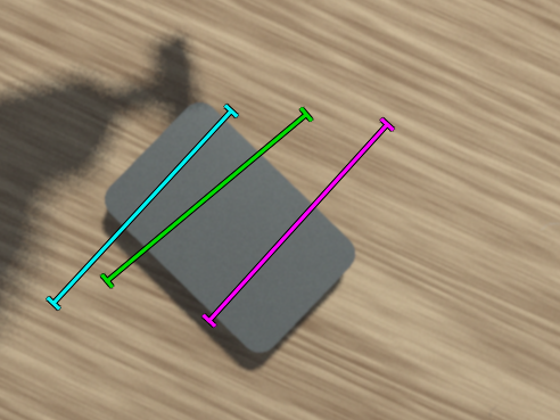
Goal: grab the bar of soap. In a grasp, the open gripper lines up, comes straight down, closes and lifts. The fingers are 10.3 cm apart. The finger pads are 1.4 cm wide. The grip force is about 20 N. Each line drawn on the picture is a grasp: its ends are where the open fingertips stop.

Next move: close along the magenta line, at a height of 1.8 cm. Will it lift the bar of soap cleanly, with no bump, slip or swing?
Yes.
